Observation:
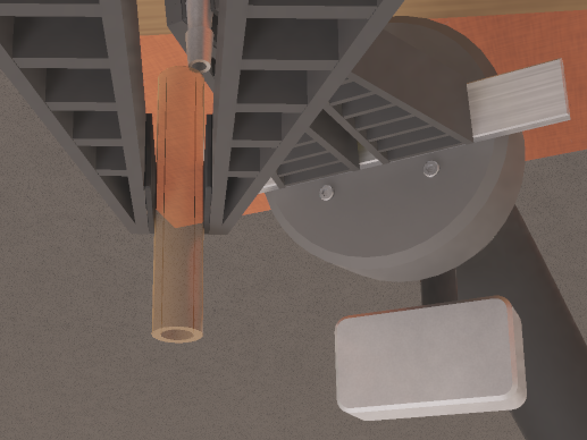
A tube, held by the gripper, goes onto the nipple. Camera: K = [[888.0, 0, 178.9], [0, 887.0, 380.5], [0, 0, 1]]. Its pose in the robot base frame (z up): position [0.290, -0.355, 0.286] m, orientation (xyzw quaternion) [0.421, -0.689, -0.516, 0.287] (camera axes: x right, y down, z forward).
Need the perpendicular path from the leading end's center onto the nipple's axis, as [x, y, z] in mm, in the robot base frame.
[1.7, -4.9, 0.0]
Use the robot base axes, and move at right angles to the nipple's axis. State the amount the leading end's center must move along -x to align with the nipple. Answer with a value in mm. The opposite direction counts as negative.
-1.7
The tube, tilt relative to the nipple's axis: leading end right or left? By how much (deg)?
0°
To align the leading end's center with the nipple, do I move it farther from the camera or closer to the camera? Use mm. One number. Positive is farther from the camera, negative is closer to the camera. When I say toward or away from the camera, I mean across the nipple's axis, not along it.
-3.9
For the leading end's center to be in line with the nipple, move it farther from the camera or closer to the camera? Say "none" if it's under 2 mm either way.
Closer
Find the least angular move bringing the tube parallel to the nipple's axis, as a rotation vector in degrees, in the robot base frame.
[0, 0, 0]
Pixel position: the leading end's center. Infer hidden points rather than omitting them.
(181, 78)
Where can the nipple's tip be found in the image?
(199, 66)
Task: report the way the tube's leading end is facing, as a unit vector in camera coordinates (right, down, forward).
[0.01, -0.96, 0.27]
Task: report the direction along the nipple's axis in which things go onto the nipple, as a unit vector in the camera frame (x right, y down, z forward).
[0.01, -0.96, 0.27]
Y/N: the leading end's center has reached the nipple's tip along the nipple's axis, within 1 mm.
Yes
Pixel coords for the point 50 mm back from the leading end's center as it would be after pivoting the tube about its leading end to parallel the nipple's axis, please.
(177, 317)
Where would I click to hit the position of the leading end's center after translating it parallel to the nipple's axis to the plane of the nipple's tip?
(181, 78)
